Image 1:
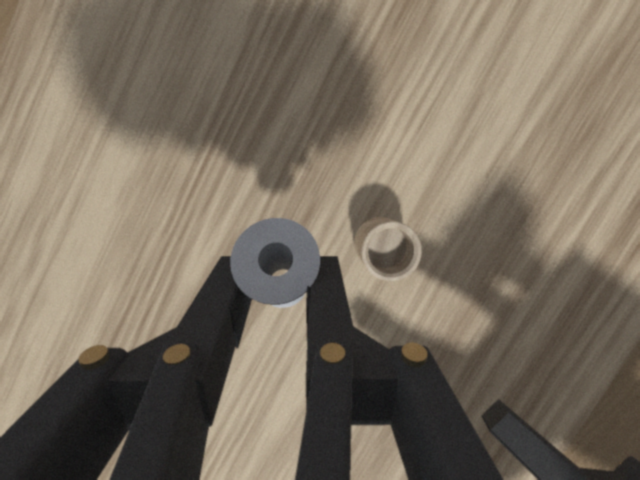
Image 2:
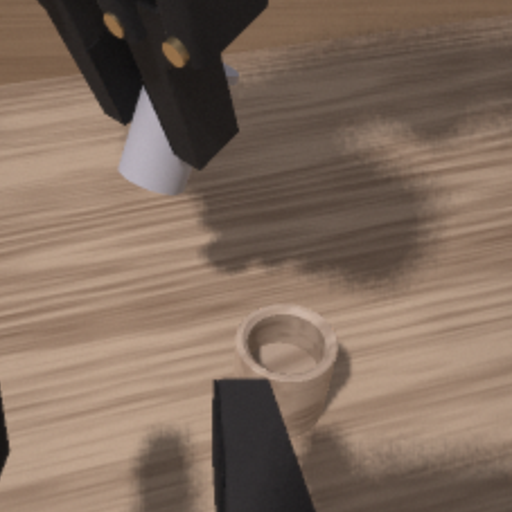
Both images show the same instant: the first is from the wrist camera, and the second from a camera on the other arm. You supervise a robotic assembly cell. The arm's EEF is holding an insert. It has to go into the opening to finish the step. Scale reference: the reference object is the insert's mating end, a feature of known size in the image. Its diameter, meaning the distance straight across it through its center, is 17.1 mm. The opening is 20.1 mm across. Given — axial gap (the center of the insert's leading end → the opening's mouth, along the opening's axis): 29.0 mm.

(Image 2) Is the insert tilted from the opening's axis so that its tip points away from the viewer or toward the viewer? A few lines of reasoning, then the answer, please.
If it were straight, the insert would be seen about 54° from end-on
It's seen about 72° from end-on
Its rear end leans 72 - 54 = 18° away from the viewer, so its tip points toward the viewer
So: Toward
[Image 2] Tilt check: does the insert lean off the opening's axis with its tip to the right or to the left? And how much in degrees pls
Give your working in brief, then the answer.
Tip at (151, 178)
10 mm back along its center line: (164, 140)
If it were straight, that would be at (149, 143)
The difference has a component of 13.6 px to the right
At about 4.19 px/mm, that's 13.6 / 4.19 = 3.2 mm
Its rear end leans asin(3.2 / 10) = 19° that way, so its tip points to the left
So: 19° left
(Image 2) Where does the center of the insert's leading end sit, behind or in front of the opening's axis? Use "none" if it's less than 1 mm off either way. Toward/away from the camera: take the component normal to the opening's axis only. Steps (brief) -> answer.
Image 2: tip at (151, 178), opening at (287, 339)
Image 1: tip at (283, 282), opening at (391, 251)
Let g be the gap along the axis, d the offset away from image 2's camera, and s the offset to the right in image 2
s ≈ -35.4 mm
In image 2 it looks 34.3 mm out along the axis: 0.65 g + 0.75 d + 0.12 s = 34.3
In image 1 it looks -22.3 mm out along the axis: 0.28 g - 0.95 d + 0.15 s = -22.3
Solving: g = 28.9 mm, d = 26.4 mm
So: Behind
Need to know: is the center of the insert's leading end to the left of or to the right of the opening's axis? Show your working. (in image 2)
Tip at (151, 178), opening at (287, 339)
Gap along the axis ≈ 29.0 mm
Pushed straight in, it lands at (157, 263)
Its miss has a component of 132.2 px to the left
Scale that way ≈ 3.73 px/mm
Offset = 132.2 / 3.73 = 35.4 mm
So: Left
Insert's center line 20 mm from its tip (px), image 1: (278, 268)
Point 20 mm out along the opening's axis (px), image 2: (296, 284)
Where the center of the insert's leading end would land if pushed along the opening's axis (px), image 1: (289, 264)
